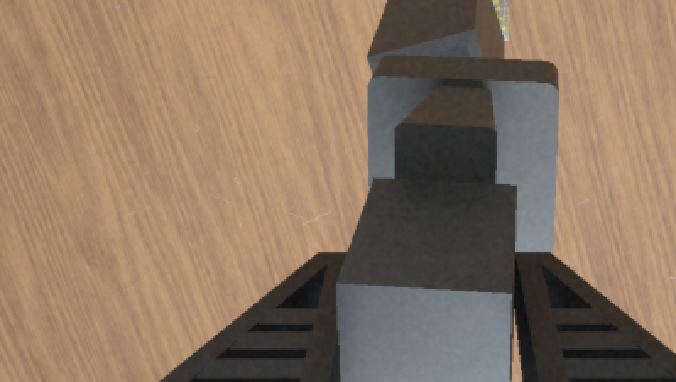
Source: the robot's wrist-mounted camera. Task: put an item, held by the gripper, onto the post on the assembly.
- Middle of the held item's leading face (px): [466, 140]
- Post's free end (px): [435, 97]
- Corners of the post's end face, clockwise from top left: [378, 67], [466, 45], [492, 127], [405, 148]
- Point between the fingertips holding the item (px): [434, 279]
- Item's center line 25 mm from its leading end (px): [453, 212]
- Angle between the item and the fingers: 6.0°
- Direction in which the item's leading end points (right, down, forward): [0.10, -0.26, 0.96]
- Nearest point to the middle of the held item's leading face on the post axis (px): [427, 148]
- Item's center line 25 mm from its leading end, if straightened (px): [460, 217]
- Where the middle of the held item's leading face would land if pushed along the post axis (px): [470, 90]

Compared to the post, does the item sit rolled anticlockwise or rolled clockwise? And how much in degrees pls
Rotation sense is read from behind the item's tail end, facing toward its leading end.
16.7° clockwise

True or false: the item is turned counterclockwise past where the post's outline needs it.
False

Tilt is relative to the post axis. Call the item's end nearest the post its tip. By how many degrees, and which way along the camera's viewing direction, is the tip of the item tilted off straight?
1.6° away from the camera

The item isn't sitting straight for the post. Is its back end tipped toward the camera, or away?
Toward

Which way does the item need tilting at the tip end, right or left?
Left

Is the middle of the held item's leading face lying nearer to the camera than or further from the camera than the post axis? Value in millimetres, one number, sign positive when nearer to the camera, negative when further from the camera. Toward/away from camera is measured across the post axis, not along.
2.4

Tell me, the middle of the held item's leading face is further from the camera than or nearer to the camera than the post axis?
Nearer
